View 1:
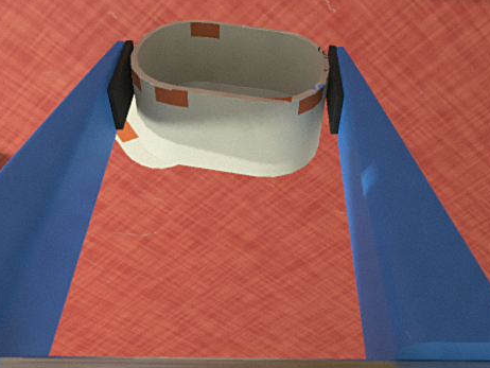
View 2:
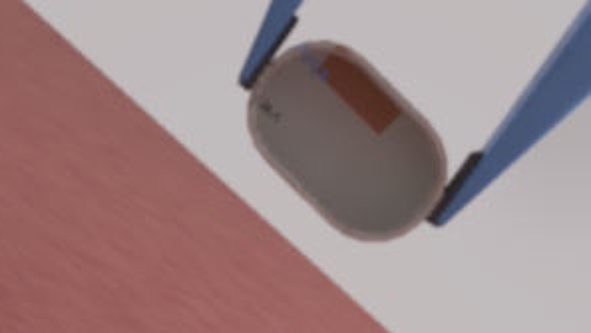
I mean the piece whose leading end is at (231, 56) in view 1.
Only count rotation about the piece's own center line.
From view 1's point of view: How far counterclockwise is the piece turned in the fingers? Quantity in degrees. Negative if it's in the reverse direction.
-9
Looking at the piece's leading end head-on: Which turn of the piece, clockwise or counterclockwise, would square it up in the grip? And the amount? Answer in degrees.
9° counterclockwise
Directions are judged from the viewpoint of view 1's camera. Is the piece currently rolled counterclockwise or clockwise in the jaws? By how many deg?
9° clockwise
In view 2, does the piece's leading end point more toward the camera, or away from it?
Toward
